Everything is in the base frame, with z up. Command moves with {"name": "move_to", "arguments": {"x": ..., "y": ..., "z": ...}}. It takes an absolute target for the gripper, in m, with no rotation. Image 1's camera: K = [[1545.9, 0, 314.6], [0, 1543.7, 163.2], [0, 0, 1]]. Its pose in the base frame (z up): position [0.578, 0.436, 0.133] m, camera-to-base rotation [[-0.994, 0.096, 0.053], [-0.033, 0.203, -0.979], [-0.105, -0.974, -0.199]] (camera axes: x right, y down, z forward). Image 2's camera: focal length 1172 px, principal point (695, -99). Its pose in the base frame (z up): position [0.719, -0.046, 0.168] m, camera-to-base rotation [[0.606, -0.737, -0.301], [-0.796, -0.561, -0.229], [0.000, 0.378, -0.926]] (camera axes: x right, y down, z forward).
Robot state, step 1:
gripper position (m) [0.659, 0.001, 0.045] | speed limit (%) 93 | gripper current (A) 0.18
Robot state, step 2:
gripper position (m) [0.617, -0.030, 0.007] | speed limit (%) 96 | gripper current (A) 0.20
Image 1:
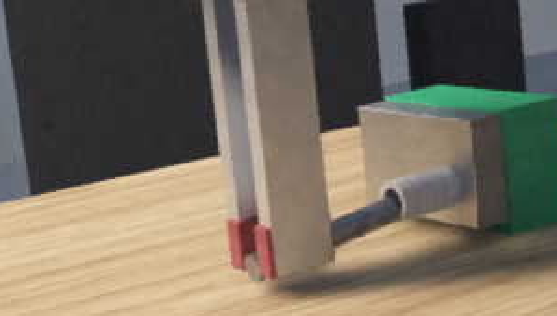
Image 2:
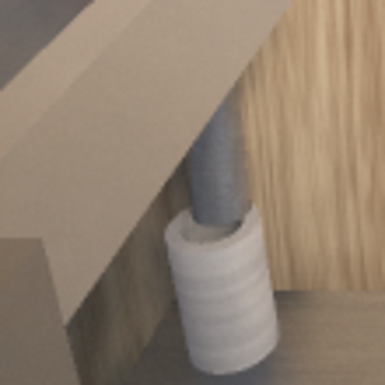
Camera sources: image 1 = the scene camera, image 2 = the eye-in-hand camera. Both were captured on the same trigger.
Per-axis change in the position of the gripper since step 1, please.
[-0.042, -0.031, -0.038]

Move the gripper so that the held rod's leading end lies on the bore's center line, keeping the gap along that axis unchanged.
{"name": "move_to", "arguments": {"x": 0.617, "y": -0.029, "z": 0.010}}
